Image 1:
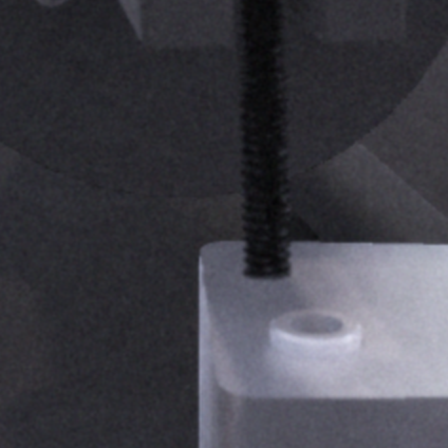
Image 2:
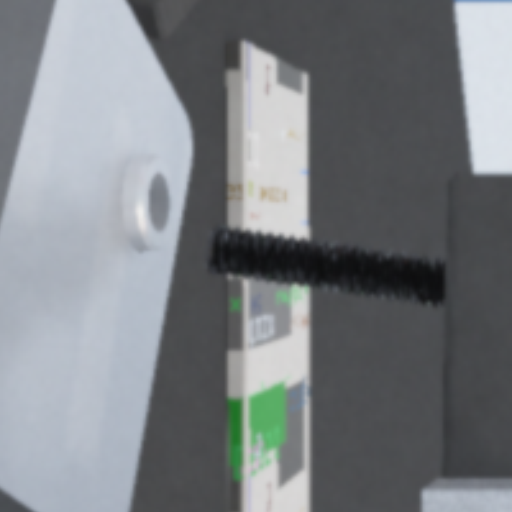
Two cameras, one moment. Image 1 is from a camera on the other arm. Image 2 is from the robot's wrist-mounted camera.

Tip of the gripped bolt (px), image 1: (267, 275)
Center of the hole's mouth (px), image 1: (316, 324)
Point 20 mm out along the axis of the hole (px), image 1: (324, 126)
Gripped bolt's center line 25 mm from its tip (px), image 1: (261, 15)
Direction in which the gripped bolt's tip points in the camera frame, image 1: [-0.02, 0.95, 0.30]
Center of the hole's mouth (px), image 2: (159, 202)
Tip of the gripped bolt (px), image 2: (214, 249)
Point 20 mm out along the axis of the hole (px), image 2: (372, 202)
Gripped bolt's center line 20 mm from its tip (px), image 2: (419, 279)
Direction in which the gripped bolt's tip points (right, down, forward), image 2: [-0.98, -0.14, 0.10]
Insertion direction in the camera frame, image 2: [-1.00, 0.00, 0.07]
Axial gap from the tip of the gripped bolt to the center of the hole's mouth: 4 mm
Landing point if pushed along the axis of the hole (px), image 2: (170, 249)
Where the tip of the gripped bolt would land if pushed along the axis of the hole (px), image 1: (266, 315)
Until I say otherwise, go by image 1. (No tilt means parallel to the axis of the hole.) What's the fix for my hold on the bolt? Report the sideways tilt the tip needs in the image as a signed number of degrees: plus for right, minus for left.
-3°
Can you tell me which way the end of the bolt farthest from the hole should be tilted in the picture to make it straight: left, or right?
Right
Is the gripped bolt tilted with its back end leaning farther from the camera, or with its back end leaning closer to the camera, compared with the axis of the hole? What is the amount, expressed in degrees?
Farther, 8 deg
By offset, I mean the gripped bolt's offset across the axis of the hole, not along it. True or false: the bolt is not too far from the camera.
False
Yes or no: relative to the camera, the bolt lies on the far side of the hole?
Yes
